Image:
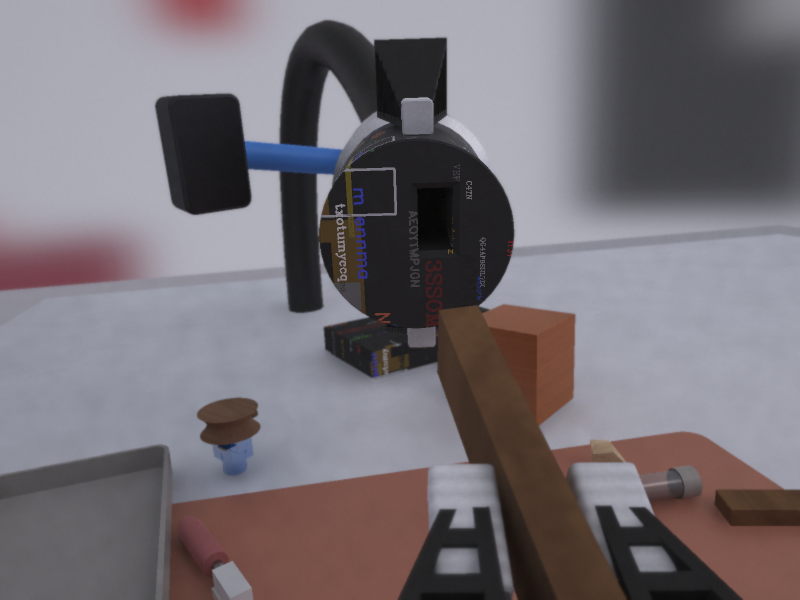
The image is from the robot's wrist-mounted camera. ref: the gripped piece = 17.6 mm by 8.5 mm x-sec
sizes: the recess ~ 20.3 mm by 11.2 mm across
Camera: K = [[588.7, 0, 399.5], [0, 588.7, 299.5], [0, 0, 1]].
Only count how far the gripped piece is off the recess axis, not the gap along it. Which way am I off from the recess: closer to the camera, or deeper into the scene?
Deeper into the scene.

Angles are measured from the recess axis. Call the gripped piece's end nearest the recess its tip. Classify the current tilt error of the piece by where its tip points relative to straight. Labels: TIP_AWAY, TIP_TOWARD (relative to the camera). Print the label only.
TIP_TOWARD

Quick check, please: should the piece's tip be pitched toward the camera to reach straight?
No

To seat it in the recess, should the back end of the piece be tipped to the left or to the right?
left
